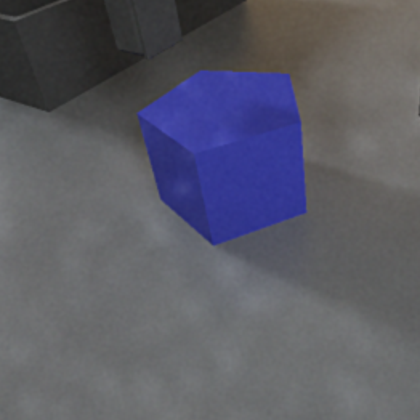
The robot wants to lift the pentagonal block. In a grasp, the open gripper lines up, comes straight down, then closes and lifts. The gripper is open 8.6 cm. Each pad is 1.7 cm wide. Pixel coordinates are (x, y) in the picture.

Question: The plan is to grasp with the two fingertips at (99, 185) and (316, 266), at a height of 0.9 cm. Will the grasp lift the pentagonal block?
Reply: No
